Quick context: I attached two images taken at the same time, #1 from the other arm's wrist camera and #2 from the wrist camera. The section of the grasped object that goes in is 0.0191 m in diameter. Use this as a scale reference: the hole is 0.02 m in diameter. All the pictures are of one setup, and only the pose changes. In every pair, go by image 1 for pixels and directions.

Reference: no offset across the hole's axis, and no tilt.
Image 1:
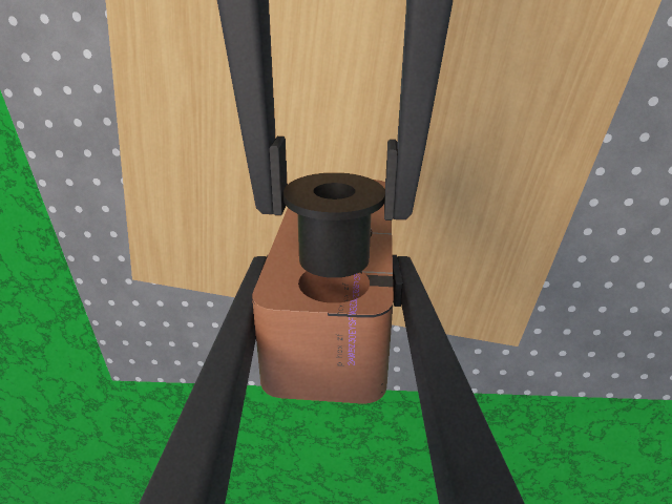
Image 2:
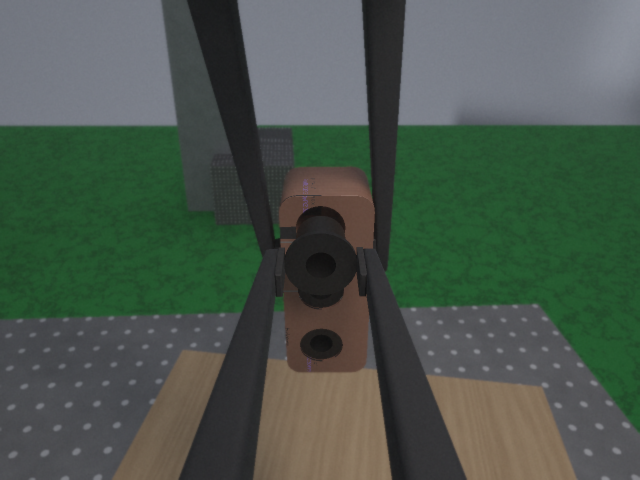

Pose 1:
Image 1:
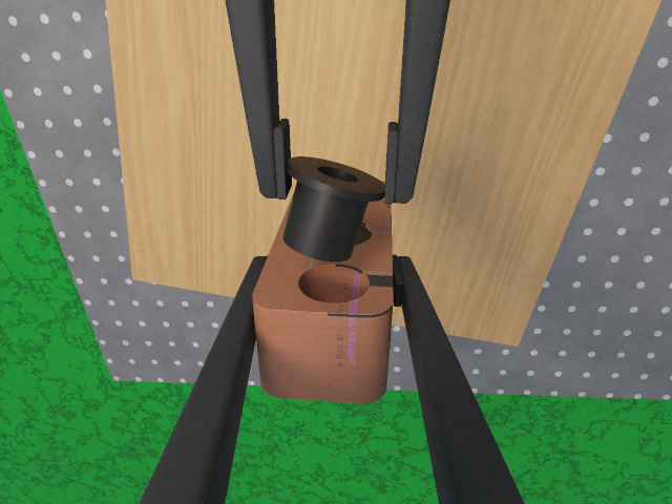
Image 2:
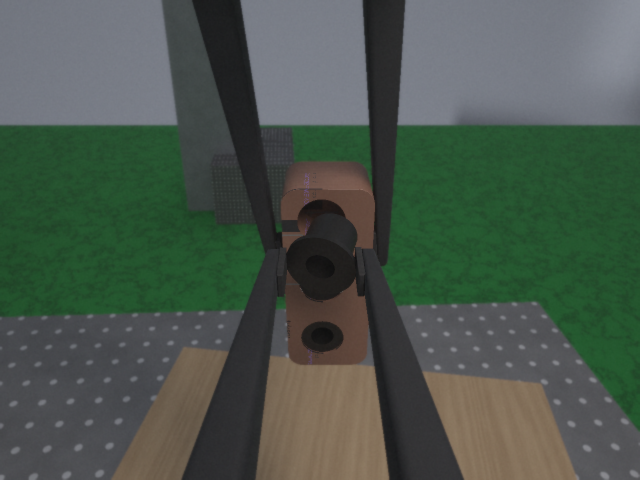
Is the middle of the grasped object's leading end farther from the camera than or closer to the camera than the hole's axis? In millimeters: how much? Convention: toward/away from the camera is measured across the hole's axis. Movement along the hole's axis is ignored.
0 mm
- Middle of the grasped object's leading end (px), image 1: [317, 244]
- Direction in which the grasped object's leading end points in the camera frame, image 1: [-0.27, 0.89, 0.38]

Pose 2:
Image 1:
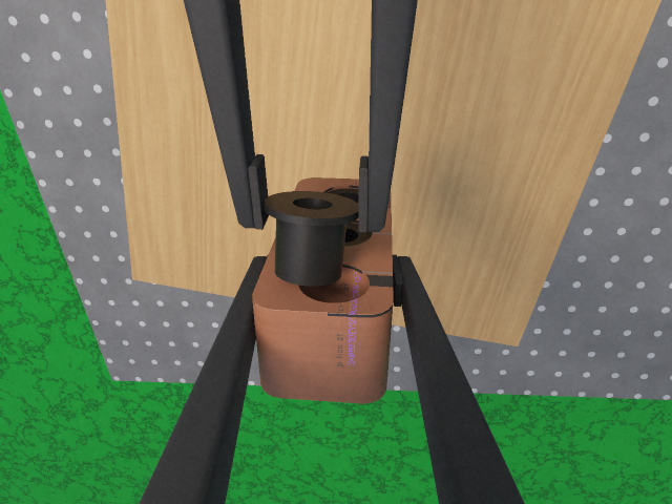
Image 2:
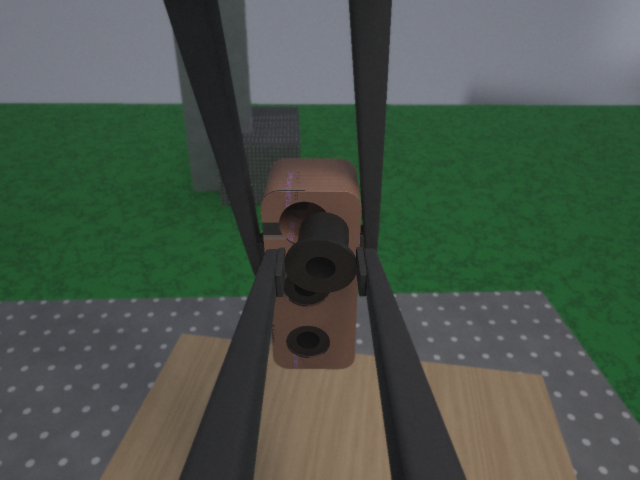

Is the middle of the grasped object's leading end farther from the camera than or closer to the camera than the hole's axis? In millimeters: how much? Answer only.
3 mm farther
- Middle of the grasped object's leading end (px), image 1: [308, 271]
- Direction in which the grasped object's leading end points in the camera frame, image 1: [-0.08, 0.93, 0.36]

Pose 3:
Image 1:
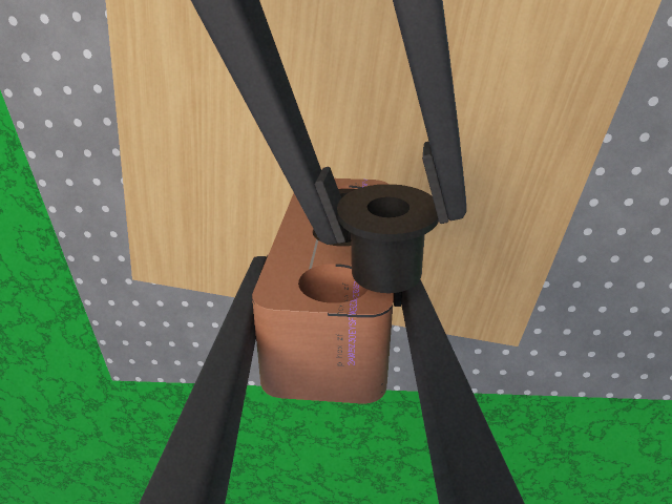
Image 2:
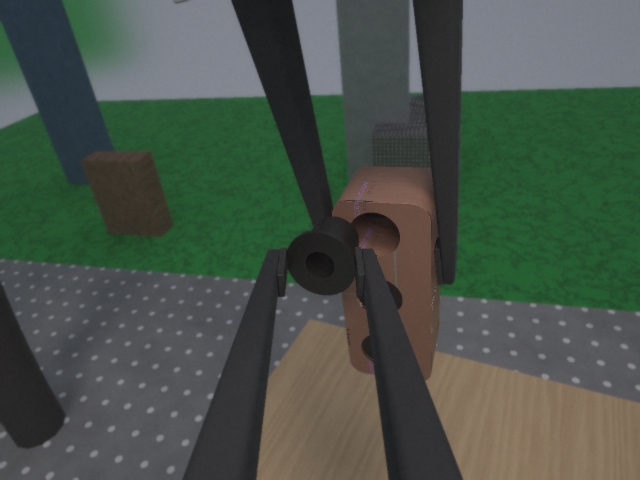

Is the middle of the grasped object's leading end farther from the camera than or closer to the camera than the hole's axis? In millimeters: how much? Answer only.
0 mm
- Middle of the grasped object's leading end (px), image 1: [386, 271]
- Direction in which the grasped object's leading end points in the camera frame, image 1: [0.03, 0.83, 0.56]
